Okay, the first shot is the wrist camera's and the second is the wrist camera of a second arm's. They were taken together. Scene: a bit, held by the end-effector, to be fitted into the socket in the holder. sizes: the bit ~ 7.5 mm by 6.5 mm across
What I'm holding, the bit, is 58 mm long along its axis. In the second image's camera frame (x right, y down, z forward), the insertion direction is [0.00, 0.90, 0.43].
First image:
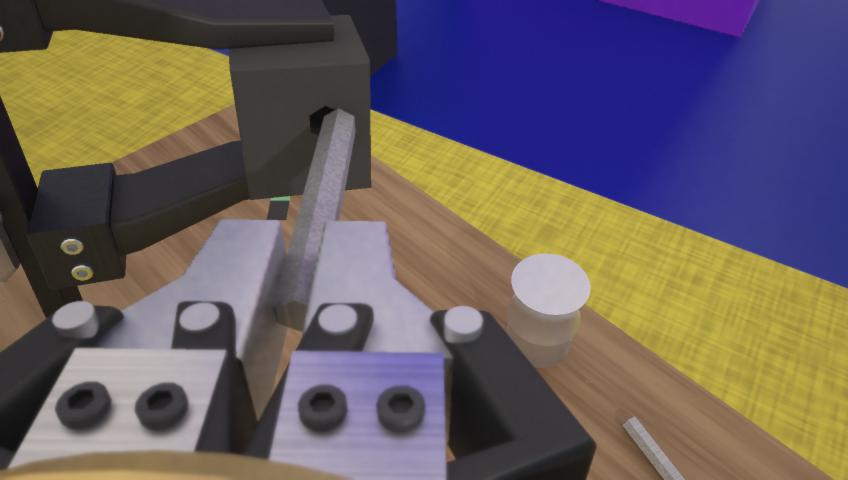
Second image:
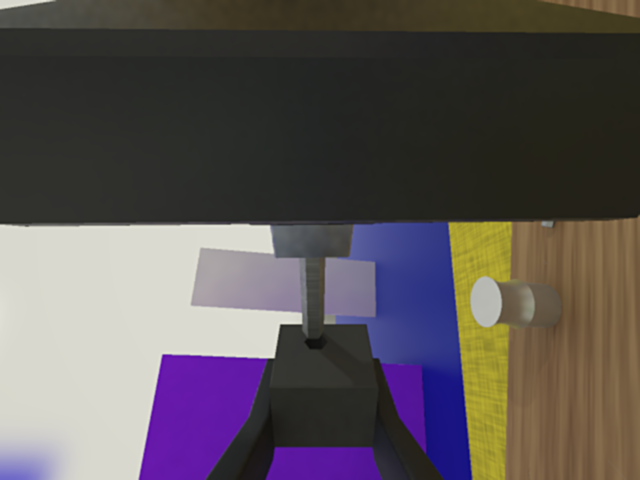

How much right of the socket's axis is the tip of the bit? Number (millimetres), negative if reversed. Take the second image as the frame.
-1

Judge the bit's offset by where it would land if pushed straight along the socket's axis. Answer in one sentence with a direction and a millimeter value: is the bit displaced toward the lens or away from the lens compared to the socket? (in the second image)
It is displaced 3 mm away from the lens.

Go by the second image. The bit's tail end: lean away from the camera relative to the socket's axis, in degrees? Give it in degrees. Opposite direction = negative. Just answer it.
-14
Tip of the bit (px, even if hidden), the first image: (340, 123)
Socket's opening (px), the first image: (326, 122)
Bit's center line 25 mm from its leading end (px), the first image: (325, 187)
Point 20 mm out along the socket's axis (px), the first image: (339, 171)
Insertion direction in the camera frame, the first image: [-0.24, -0.61, 0.75]
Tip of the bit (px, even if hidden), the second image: (313, 331)
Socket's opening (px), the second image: (315, 341)
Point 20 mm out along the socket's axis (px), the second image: (315, 293)
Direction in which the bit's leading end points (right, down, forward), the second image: [0.00, 0.77, 0.64]
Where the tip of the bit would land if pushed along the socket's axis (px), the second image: (313, 336)
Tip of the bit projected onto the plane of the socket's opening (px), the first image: (338, 117)

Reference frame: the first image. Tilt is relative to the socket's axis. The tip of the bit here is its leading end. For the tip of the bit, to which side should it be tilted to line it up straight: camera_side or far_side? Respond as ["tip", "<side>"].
["tip", "camera_side"]

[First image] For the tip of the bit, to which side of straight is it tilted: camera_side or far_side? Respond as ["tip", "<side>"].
["tip", "far_side"]
